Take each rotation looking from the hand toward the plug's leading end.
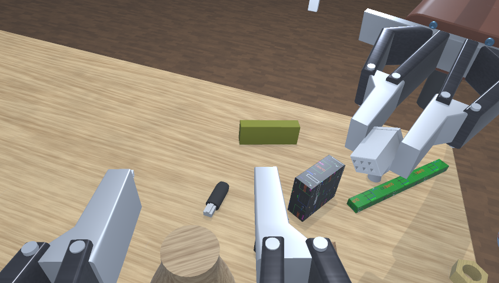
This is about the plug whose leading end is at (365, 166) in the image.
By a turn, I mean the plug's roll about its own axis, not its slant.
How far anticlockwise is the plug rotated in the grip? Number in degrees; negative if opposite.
-28
